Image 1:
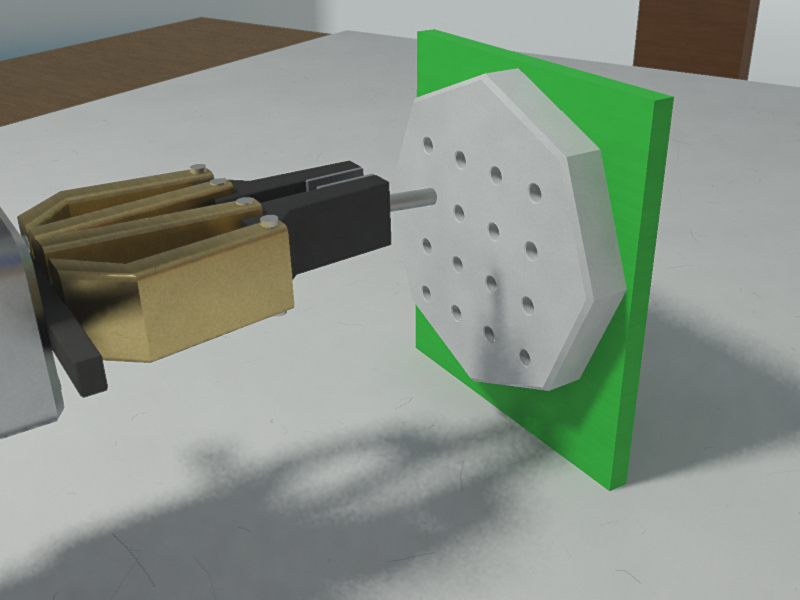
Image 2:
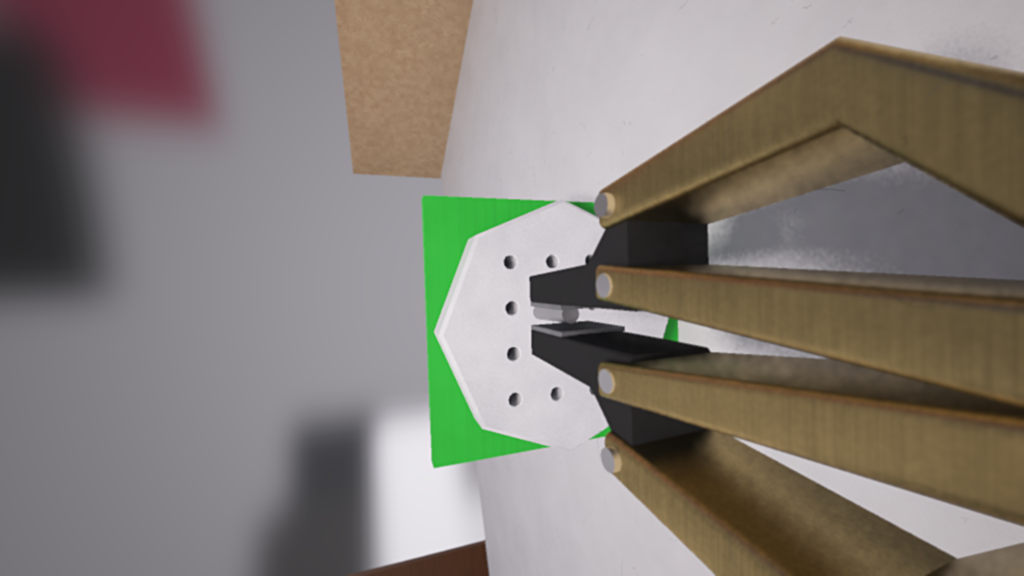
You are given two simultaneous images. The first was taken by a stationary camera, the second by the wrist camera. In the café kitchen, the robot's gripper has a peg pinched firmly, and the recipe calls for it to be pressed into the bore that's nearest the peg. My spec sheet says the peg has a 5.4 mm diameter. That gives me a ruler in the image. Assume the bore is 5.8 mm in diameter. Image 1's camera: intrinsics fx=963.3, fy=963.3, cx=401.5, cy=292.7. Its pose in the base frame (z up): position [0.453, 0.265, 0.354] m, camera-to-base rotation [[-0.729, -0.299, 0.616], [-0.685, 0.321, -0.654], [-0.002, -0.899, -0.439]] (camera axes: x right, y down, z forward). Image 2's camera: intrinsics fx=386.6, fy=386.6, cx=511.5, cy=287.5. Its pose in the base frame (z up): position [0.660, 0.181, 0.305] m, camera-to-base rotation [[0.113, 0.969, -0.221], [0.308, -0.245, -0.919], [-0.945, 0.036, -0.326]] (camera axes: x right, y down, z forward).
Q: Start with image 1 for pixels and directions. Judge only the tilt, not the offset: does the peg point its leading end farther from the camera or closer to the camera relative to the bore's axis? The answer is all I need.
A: Farther

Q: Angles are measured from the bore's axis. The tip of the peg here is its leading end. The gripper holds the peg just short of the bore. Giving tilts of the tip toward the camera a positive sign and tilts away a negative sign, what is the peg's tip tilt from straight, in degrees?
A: -4°

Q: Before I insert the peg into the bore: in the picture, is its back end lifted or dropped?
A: Lifted

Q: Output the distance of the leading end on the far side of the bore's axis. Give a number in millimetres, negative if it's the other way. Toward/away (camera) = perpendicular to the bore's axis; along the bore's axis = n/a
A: 1.4

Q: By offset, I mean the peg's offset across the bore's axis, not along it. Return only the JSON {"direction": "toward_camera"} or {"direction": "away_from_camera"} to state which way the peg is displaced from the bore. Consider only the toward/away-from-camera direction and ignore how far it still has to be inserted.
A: {"direction": "away_from_camera"}

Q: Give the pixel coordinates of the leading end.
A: [431, 196]

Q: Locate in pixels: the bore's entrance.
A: [495, 175]

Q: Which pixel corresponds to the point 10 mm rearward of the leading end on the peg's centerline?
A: [405, 200]

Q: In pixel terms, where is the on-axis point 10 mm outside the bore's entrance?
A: [470, 181]

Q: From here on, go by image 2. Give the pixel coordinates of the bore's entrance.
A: [512, 308]

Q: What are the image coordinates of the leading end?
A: [540, 312]

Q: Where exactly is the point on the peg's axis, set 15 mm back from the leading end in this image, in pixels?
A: [554, 313]

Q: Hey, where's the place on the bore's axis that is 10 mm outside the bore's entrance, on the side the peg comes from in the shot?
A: [520, 309]

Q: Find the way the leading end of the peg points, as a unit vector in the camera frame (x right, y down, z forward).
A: [-0.25, 0.04, 0.97]

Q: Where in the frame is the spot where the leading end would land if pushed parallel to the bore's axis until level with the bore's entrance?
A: [517, 309]

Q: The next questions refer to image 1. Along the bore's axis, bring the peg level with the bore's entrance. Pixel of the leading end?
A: [494, 182]
